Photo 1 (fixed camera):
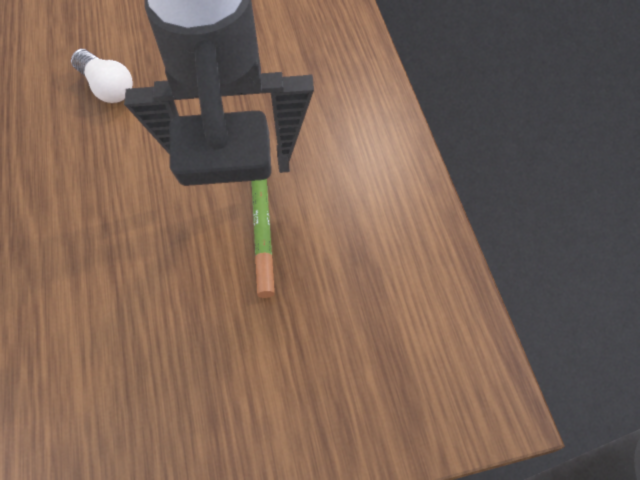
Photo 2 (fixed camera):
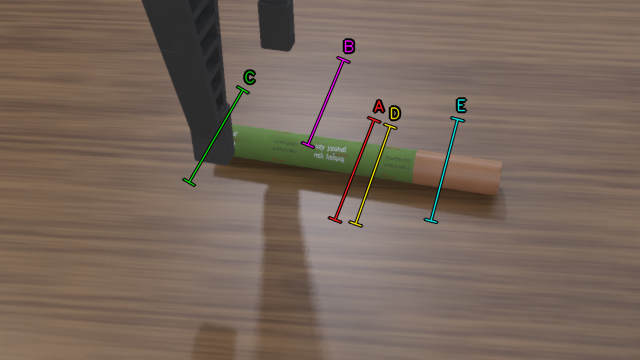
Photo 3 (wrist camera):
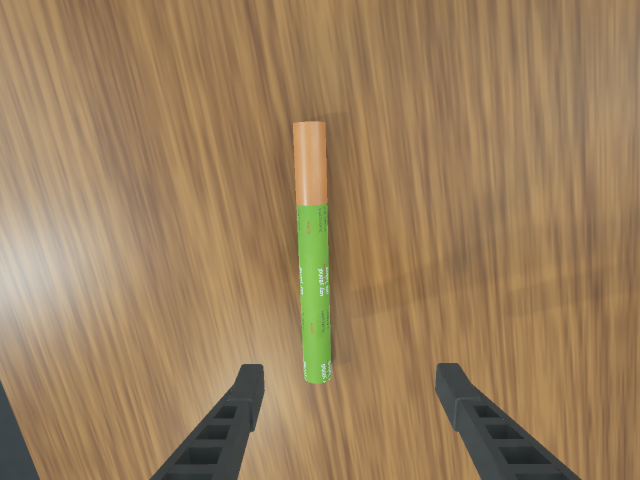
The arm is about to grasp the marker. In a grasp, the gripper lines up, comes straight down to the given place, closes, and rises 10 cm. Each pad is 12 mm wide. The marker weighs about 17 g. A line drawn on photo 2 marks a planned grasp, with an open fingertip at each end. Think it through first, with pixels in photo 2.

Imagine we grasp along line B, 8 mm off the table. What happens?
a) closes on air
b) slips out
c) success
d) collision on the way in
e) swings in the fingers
Open fingertips: (307, 145) and (343, 59)
Way in: a finger hits the marker at (290, 136).
Answer: d
